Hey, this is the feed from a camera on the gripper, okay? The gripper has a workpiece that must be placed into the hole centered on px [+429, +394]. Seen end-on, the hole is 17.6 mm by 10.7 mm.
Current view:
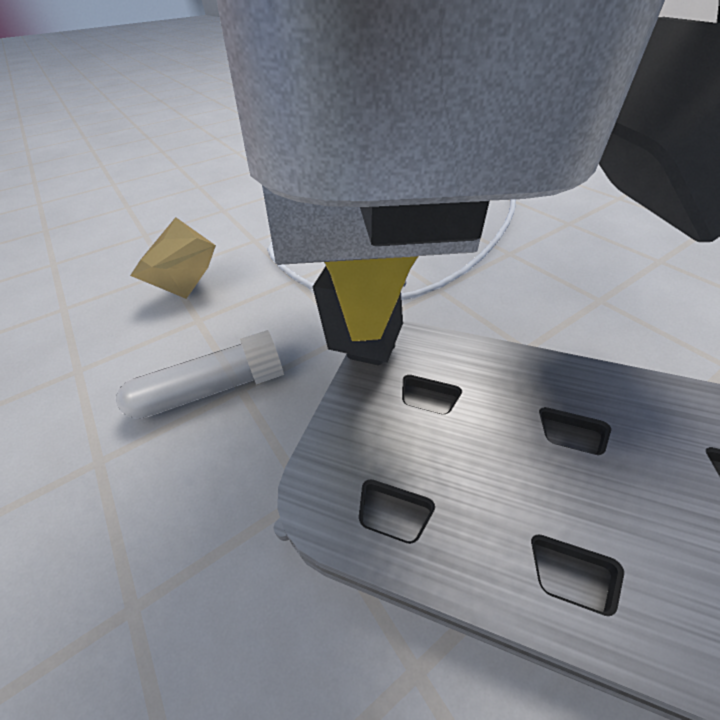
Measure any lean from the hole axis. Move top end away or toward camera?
away
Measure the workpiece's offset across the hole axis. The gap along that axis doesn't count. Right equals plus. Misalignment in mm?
-20.5 mm
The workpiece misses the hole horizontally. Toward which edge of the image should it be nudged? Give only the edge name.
right
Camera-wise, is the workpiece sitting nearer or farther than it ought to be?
farther
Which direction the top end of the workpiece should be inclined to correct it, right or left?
It should be inclined to the right.
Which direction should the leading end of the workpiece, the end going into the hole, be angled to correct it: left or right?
left
